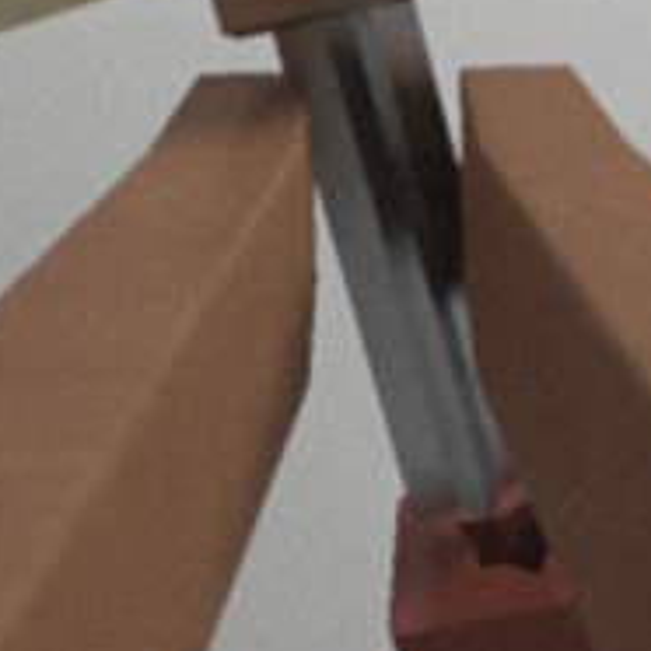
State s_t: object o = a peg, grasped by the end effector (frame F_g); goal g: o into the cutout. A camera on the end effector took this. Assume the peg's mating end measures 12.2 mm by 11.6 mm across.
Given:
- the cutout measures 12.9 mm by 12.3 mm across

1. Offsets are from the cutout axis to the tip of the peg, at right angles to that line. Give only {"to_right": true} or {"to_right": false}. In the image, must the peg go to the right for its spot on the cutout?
{"to_right": true}
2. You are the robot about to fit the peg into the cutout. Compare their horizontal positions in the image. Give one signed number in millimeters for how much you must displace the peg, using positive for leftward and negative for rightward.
-2.4 mm
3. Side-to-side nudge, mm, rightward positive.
2.4 mm
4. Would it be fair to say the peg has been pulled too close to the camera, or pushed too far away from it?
pushed
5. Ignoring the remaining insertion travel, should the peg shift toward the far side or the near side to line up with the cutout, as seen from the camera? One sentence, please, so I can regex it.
It should shift toward the near side.
